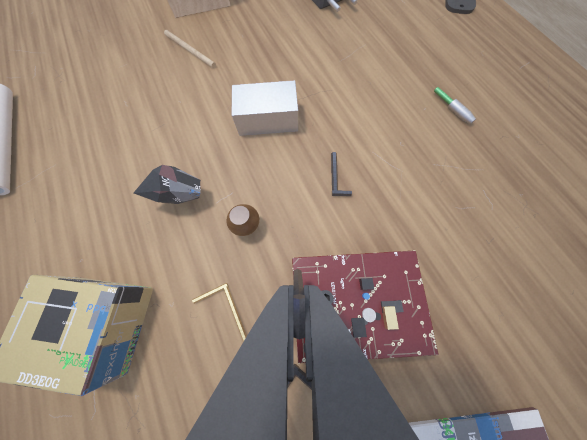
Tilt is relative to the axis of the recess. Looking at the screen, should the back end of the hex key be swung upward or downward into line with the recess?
upward

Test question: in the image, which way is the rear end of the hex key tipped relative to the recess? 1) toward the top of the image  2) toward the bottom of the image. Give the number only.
2

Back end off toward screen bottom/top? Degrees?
Toward screen bottom, 22°

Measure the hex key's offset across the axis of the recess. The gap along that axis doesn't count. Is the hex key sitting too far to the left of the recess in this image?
Yes

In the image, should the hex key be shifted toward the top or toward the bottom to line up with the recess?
Toward the bottom

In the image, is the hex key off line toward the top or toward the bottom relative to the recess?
Toward the top

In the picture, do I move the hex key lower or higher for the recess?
Move it lower in the picture.
